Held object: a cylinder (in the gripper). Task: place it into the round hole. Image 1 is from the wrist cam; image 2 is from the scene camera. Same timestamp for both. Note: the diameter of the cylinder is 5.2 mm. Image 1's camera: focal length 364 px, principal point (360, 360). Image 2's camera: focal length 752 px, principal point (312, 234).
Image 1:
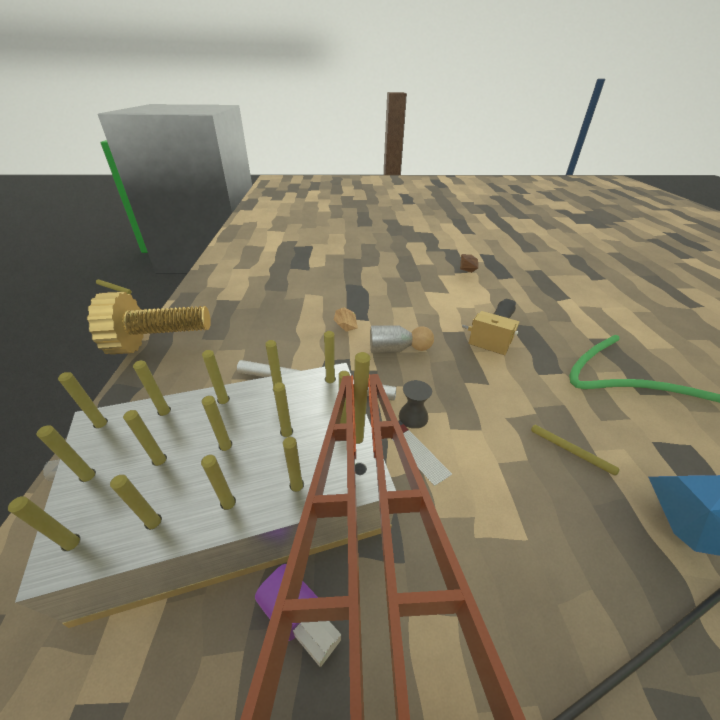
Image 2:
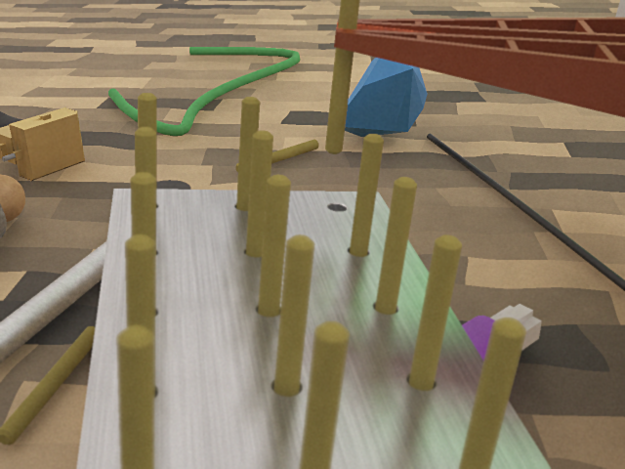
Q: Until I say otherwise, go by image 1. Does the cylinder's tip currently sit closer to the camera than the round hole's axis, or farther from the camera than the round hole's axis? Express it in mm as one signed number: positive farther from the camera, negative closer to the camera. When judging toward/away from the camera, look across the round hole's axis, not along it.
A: 2.9

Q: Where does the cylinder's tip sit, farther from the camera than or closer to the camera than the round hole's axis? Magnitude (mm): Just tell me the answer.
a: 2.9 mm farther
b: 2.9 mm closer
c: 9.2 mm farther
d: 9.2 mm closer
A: a

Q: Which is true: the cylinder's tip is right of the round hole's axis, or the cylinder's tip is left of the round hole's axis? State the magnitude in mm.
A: left, 1.9 mm

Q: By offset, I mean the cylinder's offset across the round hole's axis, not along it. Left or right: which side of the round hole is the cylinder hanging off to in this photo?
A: left
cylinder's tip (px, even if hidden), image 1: (357, 440)
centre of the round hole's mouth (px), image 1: (359, 468)
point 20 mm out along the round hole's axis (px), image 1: (361, 444)
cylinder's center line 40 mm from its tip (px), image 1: (361, 375)
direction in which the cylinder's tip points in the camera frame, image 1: [-0.04, 0.72, 0.69]
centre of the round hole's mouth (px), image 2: (337, 207)
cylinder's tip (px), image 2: (333, 152)
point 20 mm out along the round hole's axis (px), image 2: (344, 147)
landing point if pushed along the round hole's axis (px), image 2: (327, 208)
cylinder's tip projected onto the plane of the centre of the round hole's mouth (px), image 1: (356, 462)

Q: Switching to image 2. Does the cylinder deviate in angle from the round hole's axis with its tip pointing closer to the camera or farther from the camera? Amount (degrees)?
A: 0.0°
